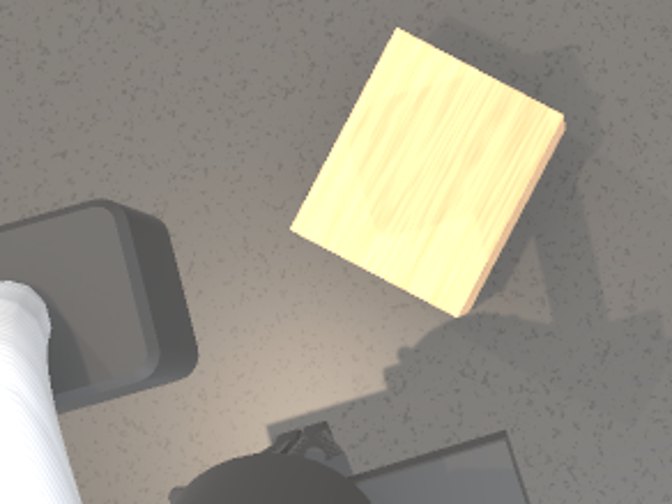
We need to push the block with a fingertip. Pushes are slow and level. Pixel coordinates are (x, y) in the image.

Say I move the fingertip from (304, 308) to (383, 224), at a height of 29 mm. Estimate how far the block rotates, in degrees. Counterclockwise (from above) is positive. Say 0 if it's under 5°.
0
